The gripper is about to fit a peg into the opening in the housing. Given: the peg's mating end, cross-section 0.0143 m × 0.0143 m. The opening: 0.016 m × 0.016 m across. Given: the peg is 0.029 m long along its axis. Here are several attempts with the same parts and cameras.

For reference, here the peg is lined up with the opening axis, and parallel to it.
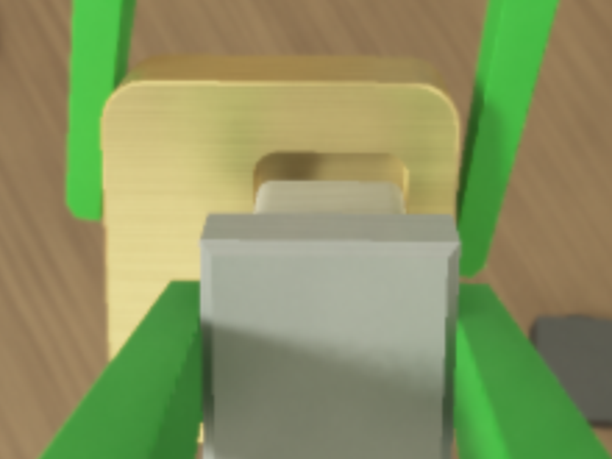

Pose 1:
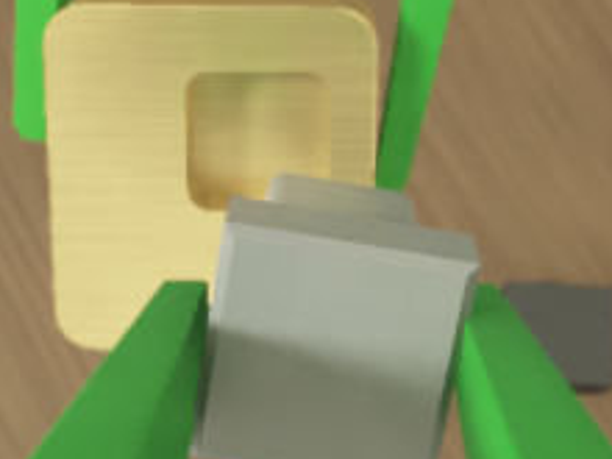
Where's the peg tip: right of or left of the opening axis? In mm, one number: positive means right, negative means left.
8.3

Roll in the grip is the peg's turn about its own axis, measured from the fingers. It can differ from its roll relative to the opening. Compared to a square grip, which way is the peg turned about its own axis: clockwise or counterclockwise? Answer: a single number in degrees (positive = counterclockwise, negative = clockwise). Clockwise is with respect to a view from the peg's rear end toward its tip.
-9

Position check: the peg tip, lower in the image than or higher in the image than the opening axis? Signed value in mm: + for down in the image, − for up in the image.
6.1

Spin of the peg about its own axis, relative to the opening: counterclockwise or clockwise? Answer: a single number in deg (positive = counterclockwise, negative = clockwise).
-9

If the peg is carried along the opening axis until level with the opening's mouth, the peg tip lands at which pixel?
[331, 195]

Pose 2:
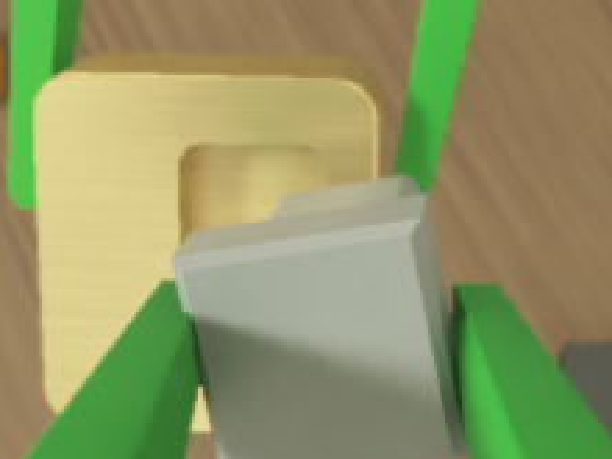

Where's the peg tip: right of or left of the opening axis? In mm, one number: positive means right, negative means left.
11.5

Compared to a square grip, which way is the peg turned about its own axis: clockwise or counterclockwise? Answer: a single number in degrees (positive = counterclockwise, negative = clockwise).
12

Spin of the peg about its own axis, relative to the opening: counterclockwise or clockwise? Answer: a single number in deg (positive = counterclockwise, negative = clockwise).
12

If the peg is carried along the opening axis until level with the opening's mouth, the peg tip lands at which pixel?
[363, 224]

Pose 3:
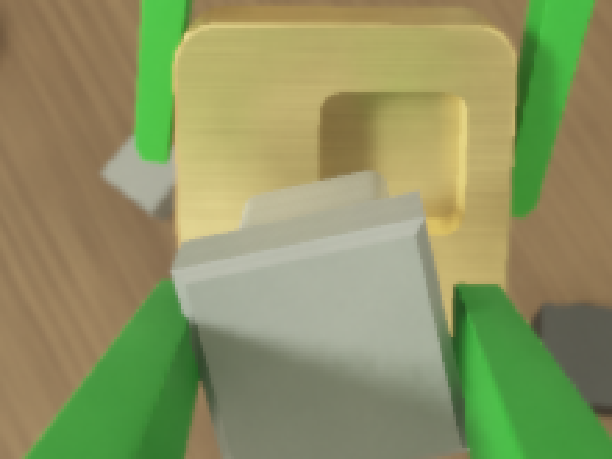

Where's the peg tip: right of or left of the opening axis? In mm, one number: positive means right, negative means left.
-7.3

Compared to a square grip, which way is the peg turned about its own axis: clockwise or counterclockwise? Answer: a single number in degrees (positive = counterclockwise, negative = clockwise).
13

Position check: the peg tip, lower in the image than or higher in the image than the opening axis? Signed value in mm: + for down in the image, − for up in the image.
5.0

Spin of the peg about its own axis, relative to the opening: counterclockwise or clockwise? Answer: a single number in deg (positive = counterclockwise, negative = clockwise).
13

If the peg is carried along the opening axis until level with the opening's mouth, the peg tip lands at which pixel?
[325, 208]

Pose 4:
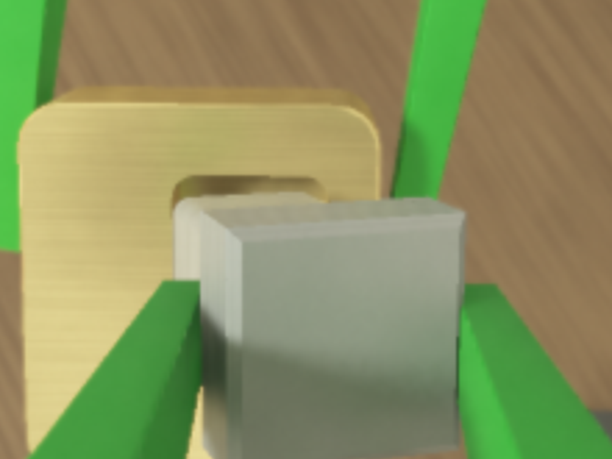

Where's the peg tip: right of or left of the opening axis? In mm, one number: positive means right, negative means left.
-0.1

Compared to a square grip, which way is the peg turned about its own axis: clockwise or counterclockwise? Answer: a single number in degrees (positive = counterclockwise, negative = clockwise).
0

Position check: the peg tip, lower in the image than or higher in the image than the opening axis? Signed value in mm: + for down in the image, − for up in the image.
0.0

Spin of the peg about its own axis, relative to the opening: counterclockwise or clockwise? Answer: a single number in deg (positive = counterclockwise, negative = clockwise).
0

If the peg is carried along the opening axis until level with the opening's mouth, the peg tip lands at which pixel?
[248, 252]

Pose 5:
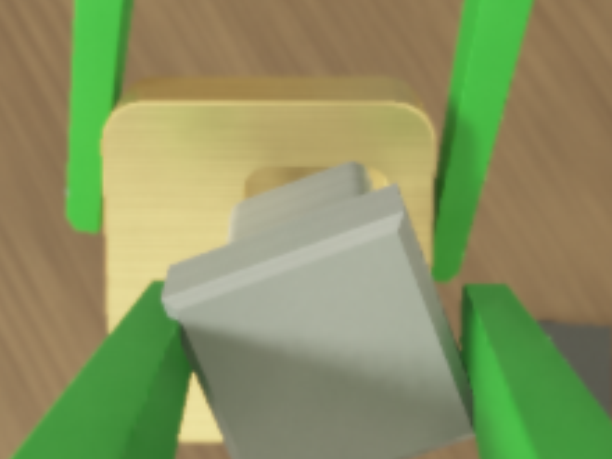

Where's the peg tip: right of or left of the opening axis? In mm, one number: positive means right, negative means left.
0.3

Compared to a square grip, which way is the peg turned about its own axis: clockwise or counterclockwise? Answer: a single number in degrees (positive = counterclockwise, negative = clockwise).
21

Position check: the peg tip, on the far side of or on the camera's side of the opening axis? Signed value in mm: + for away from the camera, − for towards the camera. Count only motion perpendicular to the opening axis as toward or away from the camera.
-4.4

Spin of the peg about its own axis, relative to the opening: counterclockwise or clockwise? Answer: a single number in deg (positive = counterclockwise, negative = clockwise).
21

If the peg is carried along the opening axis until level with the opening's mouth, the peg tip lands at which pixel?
[315, 198]

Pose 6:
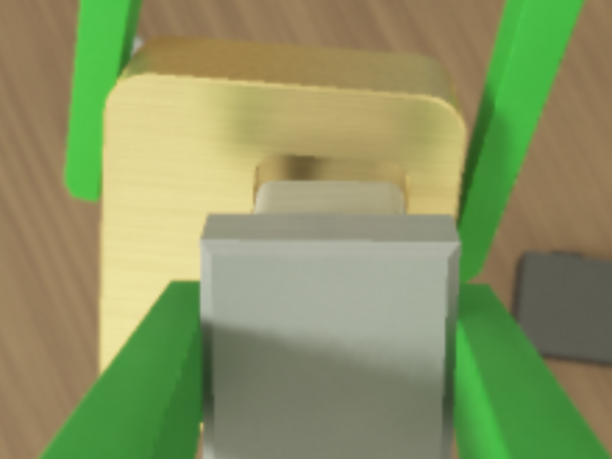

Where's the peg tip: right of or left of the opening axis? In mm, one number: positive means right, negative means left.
0.2

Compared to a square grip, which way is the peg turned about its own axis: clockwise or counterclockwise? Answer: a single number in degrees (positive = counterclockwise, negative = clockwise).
0

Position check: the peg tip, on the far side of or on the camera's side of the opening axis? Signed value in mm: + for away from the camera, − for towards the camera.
-0.8

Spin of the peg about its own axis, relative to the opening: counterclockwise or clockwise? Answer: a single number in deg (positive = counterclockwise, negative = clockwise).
4

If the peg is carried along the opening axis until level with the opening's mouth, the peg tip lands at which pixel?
[330, 223]

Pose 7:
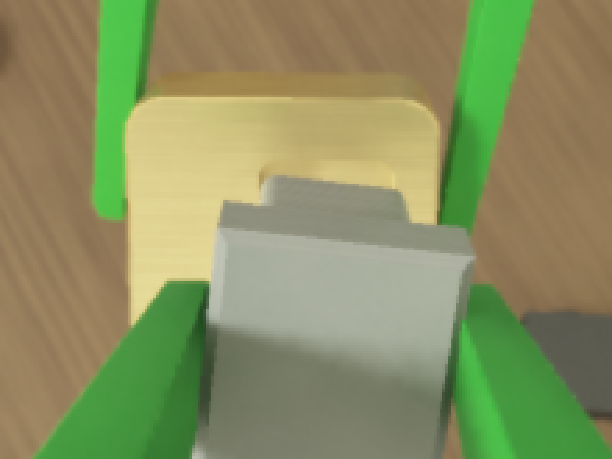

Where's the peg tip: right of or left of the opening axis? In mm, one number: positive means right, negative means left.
0.1

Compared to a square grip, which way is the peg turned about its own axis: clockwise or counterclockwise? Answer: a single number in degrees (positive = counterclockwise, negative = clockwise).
-6

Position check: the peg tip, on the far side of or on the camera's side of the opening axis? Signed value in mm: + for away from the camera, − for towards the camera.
-5.5

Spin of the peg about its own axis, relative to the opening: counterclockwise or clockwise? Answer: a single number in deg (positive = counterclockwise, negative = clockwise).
-6

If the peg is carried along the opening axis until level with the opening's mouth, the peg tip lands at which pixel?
[328, 180]
